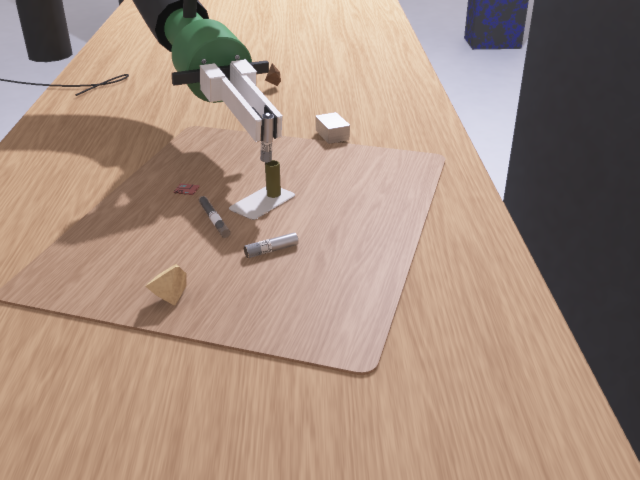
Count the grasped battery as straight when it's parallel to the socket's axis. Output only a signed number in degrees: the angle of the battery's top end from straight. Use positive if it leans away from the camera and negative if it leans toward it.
-6

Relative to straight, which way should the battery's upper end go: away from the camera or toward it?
Its upper end should go away from the camera.

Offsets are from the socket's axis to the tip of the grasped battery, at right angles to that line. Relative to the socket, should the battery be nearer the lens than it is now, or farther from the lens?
Nearer

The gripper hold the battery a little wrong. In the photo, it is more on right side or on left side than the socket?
Left side

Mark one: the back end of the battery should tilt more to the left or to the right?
left

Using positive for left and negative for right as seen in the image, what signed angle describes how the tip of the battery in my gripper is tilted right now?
5°
